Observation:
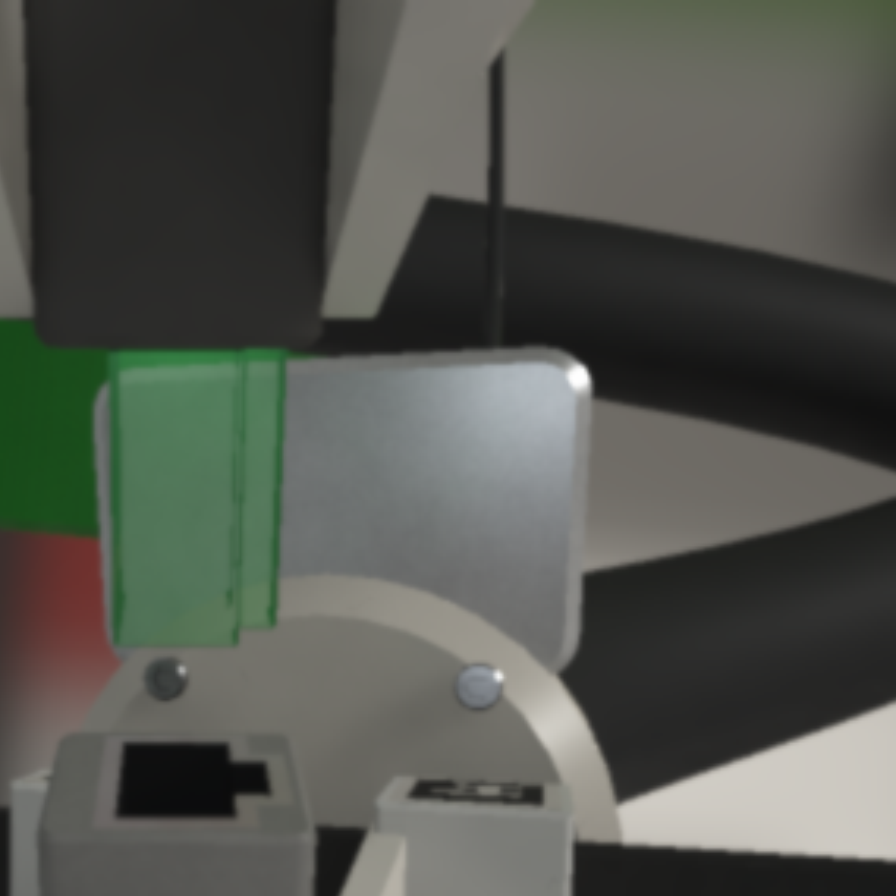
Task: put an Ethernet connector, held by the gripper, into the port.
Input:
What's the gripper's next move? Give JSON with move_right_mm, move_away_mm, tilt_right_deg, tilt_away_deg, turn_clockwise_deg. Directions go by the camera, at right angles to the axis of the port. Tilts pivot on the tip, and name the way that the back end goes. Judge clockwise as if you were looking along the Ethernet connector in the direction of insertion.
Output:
{"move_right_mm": 0.1, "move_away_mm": 1.8, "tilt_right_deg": 0, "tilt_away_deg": 0, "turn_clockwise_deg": 0}
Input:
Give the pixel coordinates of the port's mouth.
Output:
[176, 778]
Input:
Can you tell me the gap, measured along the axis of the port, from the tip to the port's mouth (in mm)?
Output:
10.6 mm
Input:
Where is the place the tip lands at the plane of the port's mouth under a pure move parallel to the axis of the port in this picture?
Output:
[175, 790]
